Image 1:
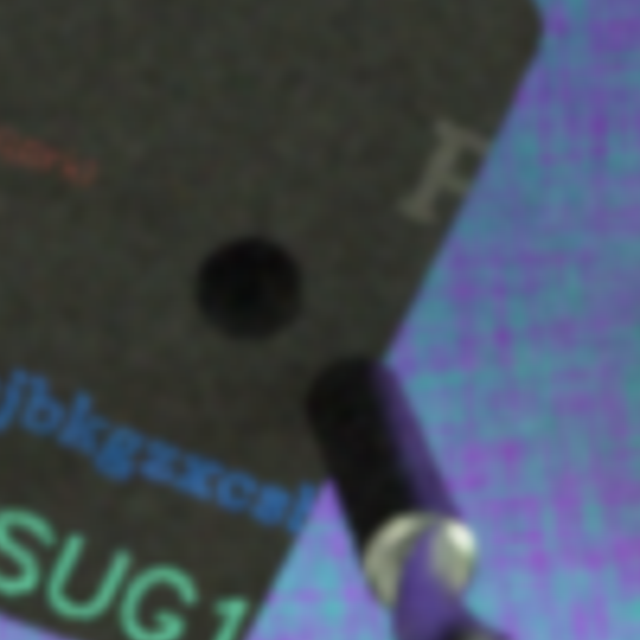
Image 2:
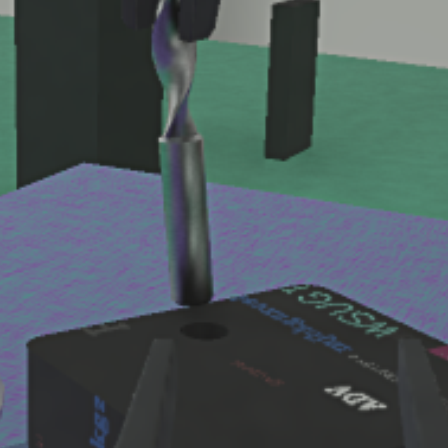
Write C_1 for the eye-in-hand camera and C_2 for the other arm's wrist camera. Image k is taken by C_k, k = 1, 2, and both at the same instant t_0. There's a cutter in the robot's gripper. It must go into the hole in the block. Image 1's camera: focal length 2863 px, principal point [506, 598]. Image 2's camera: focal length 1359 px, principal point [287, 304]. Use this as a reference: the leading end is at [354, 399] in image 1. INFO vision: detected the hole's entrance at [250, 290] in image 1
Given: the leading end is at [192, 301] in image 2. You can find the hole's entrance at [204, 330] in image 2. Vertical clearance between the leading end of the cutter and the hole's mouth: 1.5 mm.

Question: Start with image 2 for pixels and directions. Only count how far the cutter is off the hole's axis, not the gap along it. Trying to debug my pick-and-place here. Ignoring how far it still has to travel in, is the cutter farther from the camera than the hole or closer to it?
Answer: Farther

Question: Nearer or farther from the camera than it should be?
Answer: farther

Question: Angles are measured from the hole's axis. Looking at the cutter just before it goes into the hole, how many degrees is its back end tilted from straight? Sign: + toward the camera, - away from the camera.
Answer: -3°

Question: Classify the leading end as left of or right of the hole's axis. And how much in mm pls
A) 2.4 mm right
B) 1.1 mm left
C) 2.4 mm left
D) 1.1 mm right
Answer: C

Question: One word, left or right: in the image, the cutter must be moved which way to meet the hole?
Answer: right

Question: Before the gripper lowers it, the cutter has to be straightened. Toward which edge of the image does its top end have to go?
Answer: Right

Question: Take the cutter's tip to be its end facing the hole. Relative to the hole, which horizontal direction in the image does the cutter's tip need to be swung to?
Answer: Left

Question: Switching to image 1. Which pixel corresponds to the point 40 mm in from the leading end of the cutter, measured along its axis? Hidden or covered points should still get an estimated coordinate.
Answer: [440, 616]

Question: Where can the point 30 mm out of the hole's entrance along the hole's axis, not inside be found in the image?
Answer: [254, 440]

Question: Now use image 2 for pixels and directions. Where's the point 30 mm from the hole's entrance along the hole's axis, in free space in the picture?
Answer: [210, 175]

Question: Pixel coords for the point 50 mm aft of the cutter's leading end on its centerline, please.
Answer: [173, 42]

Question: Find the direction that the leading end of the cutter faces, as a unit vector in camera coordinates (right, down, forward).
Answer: [0.05, 0.95, 0.30]

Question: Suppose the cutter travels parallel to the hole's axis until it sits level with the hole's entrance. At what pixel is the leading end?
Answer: [192, 308]

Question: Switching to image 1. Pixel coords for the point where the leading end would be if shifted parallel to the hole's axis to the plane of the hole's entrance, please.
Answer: [353, 392]

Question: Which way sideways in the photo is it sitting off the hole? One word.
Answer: right

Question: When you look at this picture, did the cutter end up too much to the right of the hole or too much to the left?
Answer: right

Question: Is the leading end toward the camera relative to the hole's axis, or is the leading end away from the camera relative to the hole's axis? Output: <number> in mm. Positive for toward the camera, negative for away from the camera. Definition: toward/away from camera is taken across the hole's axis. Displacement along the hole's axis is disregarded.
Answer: -9.6
